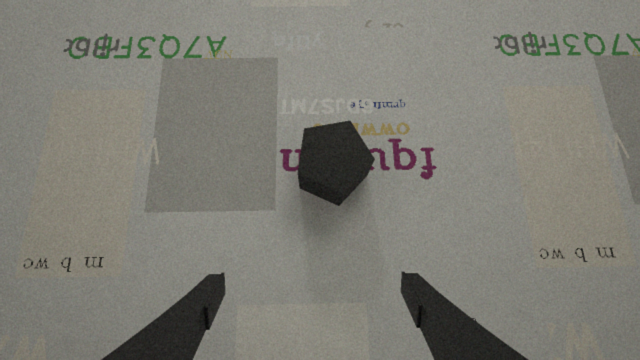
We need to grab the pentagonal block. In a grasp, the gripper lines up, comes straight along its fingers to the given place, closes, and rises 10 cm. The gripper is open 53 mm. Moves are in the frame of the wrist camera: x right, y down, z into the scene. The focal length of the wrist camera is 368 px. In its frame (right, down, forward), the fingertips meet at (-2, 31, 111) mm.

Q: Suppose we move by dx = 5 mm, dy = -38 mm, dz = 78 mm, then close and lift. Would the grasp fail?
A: No
